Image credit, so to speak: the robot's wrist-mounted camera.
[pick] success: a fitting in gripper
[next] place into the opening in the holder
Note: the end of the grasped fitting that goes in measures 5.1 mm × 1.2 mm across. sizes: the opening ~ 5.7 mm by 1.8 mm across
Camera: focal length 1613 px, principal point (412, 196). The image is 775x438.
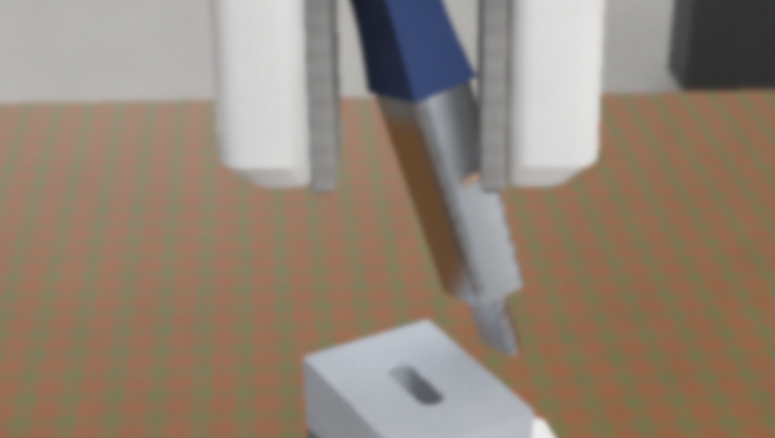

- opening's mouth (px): (415, 383)
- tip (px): (501, 346)
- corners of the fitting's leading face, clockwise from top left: (481, 342), (492, 336), (522, 350), (510, 356)
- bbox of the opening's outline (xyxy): [388, 363, 442, 403]
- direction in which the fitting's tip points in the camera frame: [0.29, 0.91, 0.30]
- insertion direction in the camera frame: [0.01, 0.90, 0.44]
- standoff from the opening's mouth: 0.7 mm
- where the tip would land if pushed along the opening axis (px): (501, 355)
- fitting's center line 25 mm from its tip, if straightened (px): (507, 14)
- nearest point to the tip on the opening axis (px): (415, 374)

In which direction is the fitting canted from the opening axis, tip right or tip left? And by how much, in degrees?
right, 16 degrees

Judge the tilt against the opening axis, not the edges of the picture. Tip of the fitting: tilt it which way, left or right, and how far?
16° to the left

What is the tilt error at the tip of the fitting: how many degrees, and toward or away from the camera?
7° toward the camera

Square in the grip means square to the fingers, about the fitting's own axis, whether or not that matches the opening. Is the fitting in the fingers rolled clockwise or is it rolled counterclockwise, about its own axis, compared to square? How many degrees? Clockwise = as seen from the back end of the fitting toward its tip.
counterclockwise, 28 degrees

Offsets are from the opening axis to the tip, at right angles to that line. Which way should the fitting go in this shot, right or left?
It should go left.

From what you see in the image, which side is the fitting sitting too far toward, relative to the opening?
The right

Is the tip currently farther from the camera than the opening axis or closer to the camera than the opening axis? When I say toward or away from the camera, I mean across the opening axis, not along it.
farther

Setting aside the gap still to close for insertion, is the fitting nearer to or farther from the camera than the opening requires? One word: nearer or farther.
farther
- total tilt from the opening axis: 18 degrees
